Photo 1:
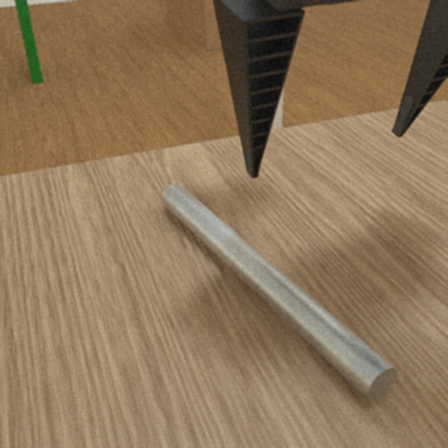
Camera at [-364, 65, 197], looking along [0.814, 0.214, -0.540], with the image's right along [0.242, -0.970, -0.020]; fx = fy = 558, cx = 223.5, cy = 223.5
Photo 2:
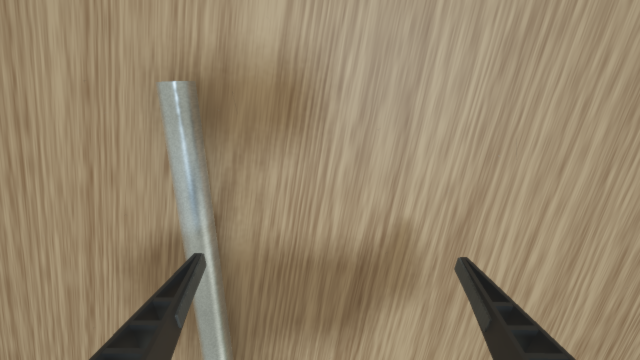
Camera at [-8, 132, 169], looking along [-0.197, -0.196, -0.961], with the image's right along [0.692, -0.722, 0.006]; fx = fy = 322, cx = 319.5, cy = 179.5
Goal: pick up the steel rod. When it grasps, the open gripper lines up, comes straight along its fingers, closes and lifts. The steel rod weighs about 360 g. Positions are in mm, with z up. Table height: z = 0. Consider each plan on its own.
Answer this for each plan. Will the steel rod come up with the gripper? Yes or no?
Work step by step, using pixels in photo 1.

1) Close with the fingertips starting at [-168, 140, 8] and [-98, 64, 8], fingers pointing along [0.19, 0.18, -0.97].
Open fingertips: [181, 319] and [345, 257]
Their height above the table: 8 mm
Way in: clear.
The fingers overlap it by 11 mm from their tips.
Width at the pads: 17 mm
Once gripped, the pads press on it head-on.
Weight: about 360 g
Center of mass: [253, 268]
The pads can hold that.
Answer: Yes

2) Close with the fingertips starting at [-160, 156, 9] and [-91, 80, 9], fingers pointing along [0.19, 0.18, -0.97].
Open fingertips: [156, 302] and [319, 244]
Their height above the table: 9 mm
Way in: clear.
The fingers overlap it by 9 mm from their tips.
Width at the pads: 17 mm
Once gripped, the pads press on it about 5° from head-on.
Weight: about 360 g
Center of mass: [253, 268]
The pads can hold that.
Answer: Yes
